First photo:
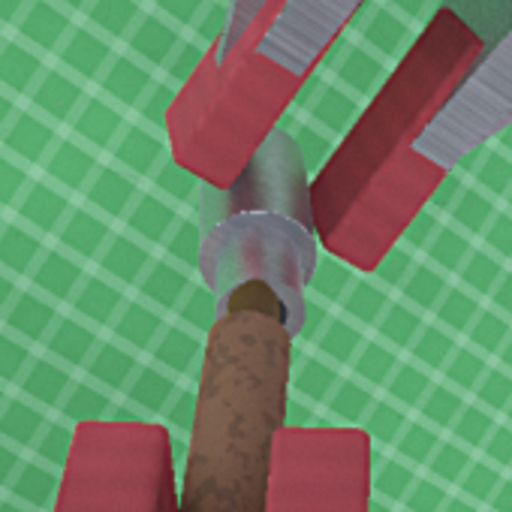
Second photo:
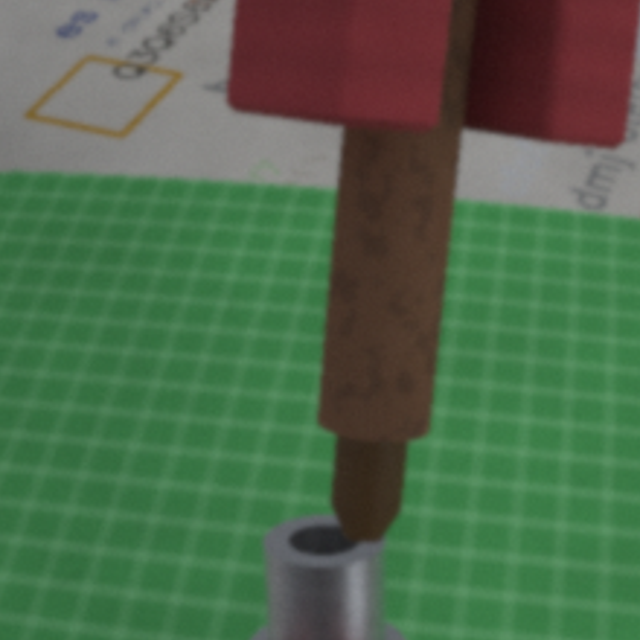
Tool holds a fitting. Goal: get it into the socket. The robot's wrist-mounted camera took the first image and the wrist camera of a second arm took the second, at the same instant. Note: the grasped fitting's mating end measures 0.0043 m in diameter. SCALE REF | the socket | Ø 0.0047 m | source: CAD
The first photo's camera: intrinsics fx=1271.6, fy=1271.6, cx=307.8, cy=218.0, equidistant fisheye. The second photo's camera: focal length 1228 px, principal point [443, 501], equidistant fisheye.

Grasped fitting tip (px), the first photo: [256, 289]
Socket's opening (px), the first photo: [260, 315]
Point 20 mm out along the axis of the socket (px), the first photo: [270, 481]
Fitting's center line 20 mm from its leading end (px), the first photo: [234, 460]
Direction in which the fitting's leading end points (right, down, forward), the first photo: [0.05, -0.56, 0.82]
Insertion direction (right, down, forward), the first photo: [-0.06, -0.56, 0.83]
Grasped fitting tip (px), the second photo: [363, 535]
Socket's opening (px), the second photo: [324, 539]
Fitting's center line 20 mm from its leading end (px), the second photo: [394, 207]
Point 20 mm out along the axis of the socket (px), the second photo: [320, 229]
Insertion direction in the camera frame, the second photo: [-0.02, 0.92, 0.40]
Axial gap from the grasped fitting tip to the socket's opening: 1.8 mm
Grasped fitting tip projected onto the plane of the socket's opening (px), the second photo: [363, 562]
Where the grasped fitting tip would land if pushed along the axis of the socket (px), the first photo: [255, 276]
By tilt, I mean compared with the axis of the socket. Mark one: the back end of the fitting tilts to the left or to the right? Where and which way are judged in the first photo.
left
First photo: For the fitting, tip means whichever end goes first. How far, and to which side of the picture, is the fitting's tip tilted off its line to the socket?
6.3° to the right
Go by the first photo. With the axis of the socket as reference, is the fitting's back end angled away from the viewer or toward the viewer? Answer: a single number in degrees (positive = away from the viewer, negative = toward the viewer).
0.3
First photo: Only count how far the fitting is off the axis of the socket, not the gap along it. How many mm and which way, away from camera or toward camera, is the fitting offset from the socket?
4.2 mm toward the camera.
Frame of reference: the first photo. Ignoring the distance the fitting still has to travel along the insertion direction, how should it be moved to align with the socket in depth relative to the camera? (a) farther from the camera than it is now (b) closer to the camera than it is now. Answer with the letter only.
a
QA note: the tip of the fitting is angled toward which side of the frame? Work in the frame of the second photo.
Left
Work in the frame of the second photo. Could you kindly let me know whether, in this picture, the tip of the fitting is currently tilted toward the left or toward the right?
The tip is tilted toward the left.
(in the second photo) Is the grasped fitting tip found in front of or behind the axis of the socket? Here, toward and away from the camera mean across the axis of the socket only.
In front
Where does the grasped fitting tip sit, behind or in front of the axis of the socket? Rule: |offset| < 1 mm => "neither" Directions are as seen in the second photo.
In front
